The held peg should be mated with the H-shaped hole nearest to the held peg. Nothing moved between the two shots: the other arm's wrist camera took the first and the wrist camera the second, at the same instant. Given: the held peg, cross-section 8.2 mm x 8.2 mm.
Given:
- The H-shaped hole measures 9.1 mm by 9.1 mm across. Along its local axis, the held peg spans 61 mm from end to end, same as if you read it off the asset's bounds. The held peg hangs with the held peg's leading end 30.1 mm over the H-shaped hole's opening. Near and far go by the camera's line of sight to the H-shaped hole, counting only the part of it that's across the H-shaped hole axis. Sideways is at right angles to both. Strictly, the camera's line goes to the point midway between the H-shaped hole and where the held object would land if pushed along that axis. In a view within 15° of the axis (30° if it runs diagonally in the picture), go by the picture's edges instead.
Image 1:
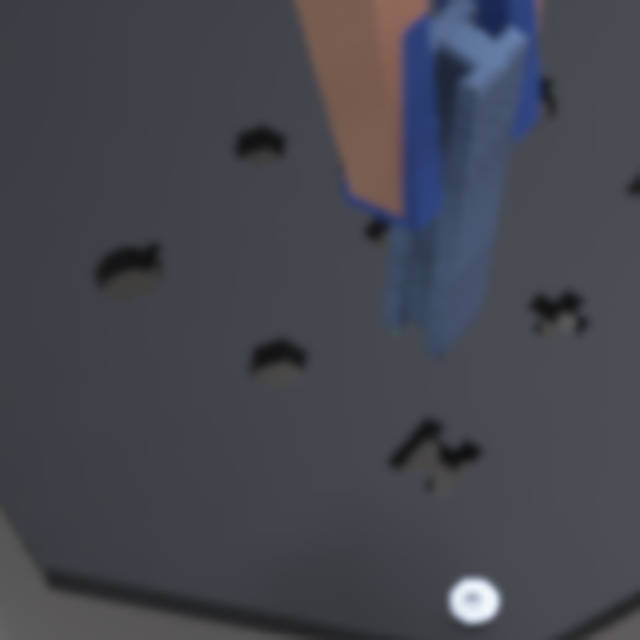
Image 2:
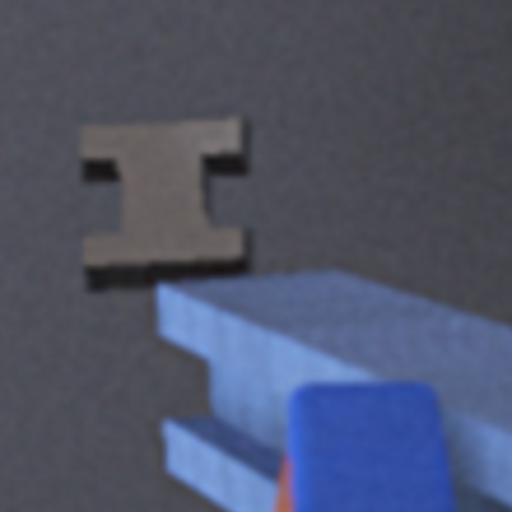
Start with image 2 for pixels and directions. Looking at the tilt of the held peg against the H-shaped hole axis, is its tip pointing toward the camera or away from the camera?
away

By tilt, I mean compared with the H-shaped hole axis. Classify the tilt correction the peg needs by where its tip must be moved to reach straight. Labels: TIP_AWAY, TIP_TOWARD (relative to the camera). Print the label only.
TIP_TOWARD

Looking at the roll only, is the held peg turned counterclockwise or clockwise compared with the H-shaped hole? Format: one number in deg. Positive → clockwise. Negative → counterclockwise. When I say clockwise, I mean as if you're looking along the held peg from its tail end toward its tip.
0.0

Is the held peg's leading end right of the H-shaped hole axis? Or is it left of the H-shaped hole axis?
right

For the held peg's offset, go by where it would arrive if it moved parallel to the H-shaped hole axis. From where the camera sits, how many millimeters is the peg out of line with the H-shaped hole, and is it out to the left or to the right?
0.8 mm, to the right

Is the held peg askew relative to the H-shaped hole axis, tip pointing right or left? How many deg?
left, 10.5°

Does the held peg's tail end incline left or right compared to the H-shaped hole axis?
right
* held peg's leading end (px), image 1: (431, 318)
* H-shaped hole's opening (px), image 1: (435, 456)
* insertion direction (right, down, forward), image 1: [-0.05, 0.60, 0.80]
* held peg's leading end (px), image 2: (249, 367)
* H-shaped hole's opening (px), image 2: (167, 206)
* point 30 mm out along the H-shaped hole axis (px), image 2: (232, 375)
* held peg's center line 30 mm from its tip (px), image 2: (450, 463)
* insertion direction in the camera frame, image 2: [-0.11, -0.14, 0.98]
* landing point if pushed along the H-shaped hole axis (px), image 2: (182, 199)
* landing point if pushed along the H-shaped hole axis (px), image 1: (433, 461)

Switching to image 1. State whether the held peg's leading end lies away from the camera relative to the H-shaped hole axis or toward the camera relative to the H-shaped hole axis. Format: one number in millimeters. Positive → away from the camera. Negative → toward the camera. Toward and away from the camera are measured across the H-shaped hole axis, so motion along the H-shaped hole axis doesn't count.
-0.8

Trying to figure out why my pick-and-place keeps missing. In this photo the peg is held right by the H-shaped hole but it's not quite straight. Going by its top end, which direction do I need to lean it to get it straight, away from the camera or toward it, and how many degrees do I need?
Away from the camera, 12.2°

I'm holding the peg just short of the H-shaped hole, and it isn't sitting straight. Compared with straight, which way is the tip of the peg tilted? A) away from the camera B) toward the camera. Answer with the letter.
A
